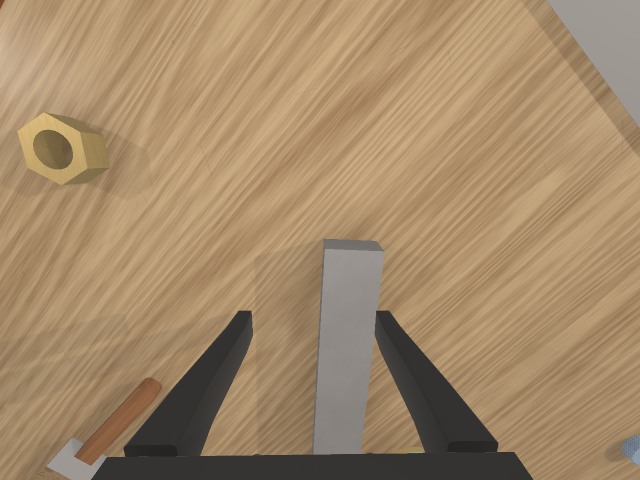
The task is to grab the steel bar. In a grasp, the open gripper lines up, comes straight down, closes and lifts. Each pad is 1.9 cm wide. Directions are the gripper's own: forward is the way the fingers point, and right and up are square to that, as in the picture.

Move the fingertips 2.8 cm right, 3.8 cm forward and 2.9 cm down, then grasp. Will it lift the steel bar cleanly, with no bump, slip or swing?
No

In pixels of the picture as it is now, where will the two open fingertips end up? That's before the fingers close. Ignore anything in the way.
(300, 327) and (397, 327)

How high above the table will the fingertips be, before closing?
1.6 cm
